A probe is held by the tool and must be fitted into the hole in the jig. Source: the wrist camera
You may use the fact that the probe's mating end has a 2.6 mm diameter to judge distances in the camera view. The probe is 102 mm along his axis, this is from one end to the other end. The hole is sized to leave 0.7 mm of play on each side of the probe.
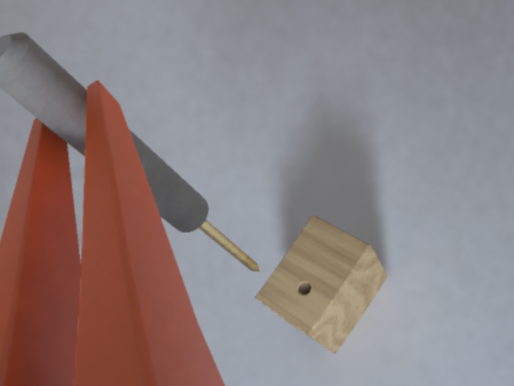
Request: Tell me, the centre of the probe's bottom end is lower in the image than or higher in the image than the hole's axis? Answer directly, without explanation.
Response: lower
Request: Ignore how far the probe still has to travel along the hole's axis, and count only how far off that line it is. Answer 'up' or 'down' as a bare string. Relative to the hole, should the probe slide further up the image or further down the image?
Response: up
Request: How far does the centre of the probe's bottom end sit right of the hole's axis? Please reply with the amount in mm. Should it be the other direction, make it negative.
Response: -5.6
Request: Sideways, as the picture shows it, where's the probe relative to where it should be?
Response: Too far left
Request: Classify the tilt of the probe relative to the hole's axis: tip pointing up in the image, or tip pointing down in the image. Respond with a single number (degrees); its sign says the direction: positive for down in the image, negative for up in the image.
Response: +1
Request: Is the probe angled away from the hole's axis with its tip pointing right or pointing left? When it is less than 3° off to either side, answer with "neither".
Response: neither
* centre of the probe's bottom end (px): [258, 271]
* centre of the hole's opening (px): [304, 288]
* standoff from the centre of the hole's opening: 26.3 mm
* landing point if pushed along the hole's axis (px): [288, 296]
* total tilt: 1°
